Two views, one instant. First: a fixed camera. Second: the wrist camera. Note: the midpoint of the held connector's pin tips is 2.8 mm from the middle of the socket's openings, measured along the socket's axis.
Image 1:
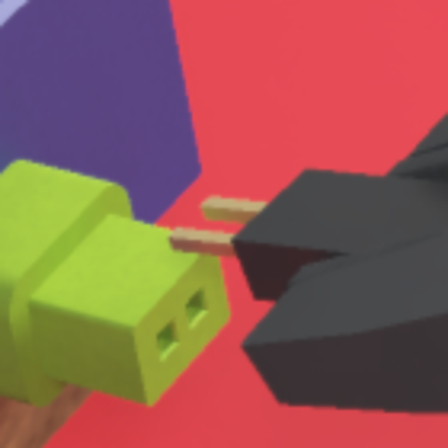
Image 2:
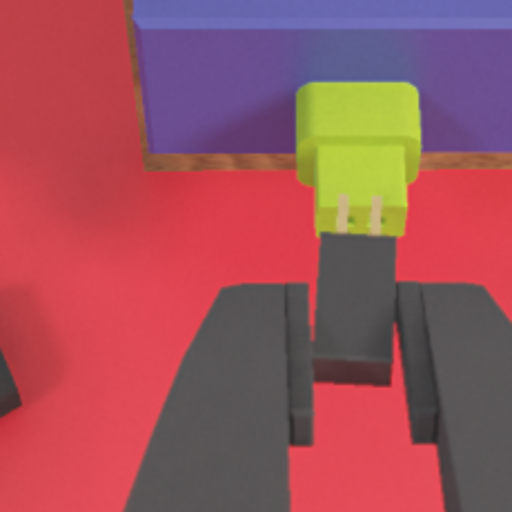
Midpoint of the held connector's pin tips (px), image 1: (191, 223)
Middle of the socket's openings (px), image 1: (182, 323)
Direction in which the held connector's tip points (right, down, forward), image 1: [-0.80, -0.12, 0.59]
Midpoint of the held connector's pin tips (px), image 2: (360, 198)
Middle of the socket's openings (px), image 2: (360, 221)
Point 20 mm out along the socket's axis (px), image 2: (367, 381)
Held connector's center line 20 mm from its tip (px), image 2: (353, 341)
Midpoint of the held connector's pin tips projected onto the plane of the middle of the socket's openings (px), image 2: (359, 176)
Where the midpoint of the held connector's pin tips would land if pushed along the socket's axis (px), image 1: (154, 213)

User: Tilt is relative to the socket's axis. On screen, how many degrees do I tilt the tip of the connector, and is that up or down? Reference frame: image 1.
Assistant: 6°, up

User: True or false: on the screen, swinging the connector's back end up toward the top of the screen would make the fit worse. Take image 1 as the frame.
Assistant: True

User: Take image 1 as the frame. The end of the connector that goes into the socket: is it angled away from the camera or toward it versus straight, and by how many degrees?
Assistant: Away from the camera, 12°

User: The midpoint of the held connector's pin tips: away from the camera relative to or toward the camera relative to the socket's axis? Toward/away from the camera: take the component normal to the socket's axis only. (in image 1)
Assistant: Toward
